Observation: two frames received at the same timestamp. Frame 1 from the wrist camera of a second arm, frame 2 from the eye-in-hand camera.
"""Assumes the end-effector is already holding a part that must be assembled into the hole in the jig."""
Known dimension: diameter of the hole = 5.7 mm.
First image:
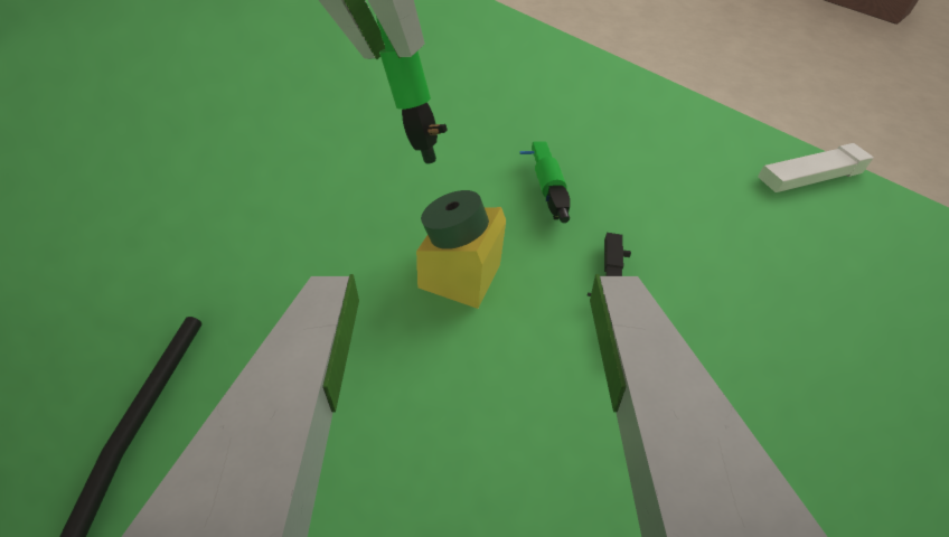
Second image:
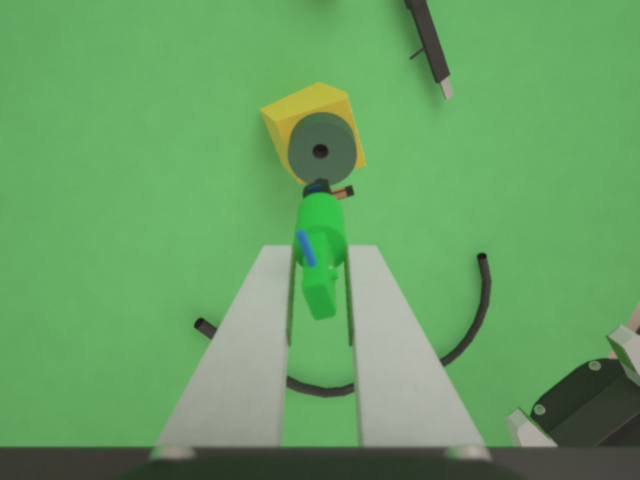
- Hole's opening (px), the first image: (452, 206)
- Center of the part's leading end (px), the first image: (430, 161)
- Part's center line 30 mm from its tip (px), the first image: (408, 84)
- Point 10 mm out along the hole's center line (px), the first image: (443, 186)
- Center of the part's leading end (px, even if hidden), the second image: (320, 184)
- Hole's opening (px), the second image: (320, 151)
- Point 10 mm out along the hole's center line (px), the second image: (320, 163)
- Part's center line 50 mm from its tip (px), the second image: (319, 266)
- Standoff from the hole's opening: 22 mm
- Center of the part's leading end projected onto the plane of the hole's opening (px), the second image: (320, 154)
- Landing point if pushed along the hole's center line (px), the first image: (450, 207)
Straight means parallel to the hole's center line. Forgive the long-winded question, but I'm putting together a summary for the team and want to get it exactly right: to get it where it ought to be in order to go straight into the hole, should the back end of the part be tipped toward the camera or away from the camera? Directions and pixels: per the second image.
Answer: Away
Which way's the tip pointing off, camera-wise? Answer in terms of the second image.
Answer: Away from the camera.
